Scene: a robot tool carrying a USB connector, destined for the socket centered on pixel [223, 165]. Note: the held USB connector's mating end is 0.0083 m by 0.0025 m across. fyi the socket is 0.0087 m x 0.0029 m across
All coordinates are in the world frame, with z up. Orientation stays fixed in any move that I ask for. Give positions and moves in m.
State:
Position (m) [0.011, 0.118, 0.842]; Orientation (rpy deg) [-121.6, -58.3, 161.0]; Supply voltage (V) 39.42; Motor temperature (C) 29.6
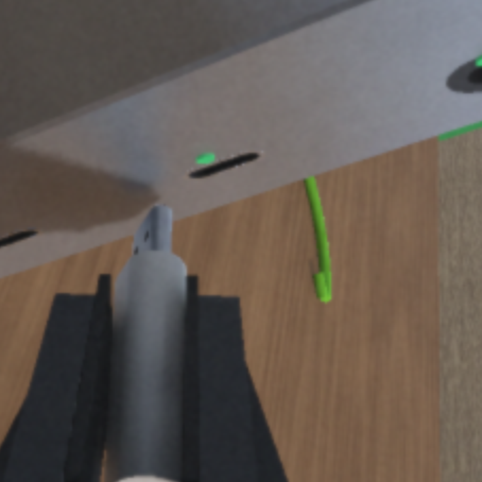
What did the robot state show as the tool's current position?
[0.011, 0.118, 0.842]
